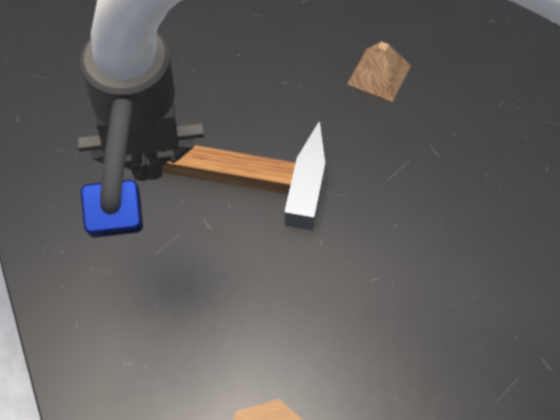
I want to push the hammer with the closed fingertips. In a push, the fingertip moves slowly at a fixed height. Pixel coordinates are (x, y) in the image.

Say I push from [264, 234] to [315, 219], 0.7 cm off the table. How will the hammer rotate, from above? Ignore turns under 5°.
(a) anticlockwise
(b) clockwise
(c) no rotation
a
